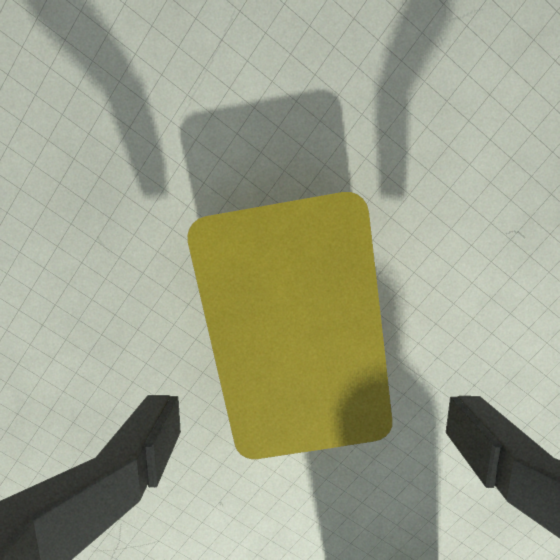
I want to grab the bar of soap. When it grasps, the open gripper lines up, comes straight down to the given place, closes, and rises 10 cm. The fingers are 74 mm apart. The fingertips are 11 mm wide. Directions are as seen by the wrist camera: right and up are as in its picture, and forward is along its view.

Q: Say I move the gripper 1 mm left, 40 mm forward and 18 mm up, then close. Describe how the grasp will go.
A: It's held firmly, and lifts cleanly.
